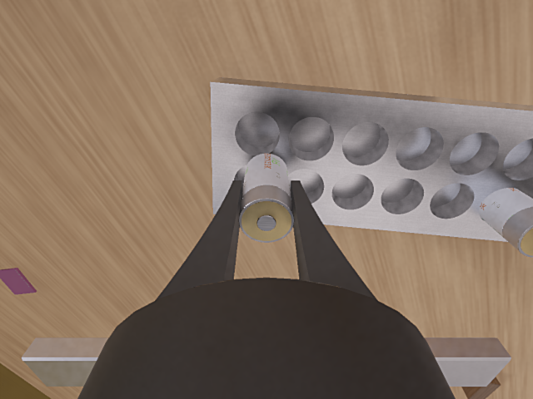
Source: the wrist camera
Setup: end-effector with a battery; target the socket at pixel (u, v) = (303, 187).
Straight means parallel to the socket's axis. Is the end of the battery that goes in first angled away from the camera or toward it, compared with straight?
toward

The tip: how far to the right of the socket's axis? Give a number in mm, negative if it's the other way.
-23.0

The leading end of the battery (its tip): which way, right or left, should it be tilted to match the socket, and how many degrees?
Right, 3°

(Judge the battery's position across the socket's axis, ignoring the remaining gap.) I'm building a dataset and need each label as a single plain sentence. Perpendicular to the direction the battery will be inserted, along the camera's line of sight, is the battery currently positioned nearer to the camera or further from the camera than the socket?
It is positioned nearer to the camera.

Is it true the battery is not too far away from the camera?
Yes

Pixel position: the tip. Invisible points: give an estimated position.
(266, 172)

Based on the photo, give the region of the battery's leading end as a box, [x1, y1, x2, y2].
[245, 153, 287, 190]

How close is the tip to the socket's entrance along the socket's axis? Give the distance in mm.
2.5 mm

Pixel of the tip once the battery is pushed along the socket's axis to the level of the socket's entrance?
(266, 171)

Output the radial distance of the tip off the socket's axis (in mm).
26.1 mm

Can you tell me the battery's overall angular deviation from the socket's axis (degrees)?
5°
